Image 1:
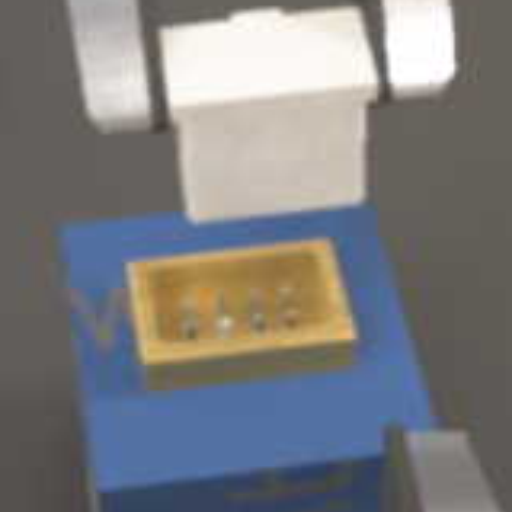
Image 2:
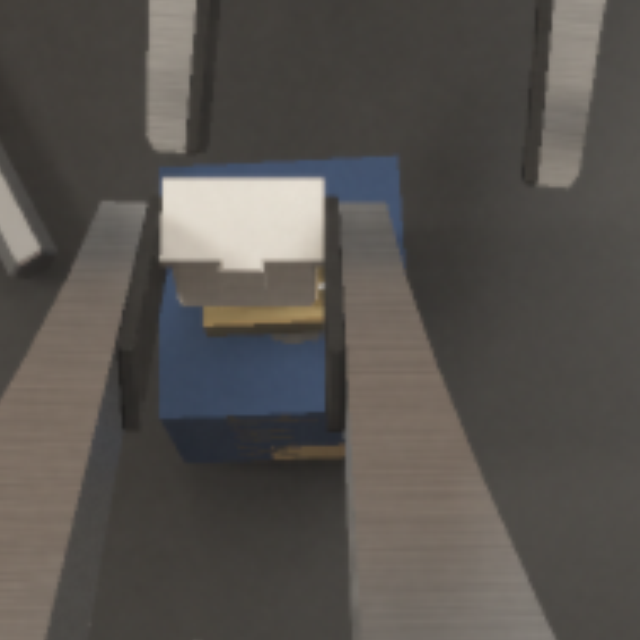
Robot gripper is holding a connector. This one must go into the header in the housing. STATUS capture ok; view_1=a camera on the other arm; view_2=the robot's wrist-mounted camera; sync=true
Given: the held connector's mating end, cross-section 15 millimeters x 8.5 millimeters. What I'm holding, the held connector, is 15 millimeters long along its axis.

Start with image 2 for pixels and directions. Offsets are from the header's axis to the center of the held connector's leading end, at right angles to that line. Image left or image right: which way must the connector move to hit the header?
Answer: Image right

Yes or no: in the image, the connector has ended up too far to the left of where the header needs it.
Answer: Yes
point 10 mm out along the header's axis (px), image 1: (239, 217)

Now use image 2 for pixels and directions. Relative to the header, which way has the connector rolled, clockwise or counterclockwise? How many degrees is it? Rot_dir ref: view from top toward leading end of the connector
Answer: clockwise, 2°

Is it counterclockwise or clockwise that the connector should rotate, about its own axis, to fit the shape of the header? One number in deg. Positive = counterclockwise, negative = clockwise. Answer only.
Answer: +2
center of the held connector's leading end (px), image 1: (270, 179)
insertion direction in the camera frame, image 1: [0.01, 0.68, 0.74]
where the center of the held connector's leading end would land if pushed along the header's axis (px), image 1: (268, 264)

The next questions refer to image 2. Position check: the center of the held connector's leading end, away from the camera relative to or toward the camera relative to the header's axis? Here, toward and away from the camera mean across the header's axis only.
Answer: toward

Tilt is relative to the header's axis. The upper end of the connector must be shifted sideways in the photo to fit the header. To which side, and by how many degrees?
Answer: Left, 3°

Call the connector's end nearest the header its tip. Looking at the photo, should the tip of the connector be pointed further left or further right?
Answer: It should be pointed further right.
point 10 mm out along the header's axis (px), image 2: (276, 242)
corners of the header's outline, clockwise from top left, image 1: (146, 269), (316, 249), (335, 323), (159, 345)

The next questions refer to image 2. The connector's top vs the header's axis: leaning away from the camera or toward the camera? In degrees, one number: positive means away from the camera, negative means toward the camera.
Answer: +2
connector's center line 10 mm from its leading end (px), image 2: (244, 236)
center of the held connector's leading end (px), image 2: (247, 271)

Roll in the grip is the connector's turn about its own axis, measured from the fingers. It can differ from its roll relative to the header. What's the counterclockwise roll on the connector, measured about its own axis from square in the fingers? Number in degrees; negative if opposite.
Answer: 0
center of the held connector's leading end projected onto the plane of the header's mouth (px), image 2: (254, 300)
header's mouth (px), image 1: (239, 296)
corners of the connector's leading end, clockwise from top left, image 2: (181, 235), (315, 235), (315, 307), (178, 307)
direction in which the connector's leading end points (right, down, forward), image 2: [0.00, 0.47, 0.88]
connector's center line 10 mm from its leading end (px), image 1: (267, 96)
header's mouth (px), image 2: (281, 271)

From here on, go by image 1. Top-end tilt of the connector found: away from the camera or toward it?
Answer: The top end is tilted 2° toward the camera.

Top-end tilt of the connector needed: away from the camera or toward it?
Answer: The top end needs tilting 2° away from the camera.
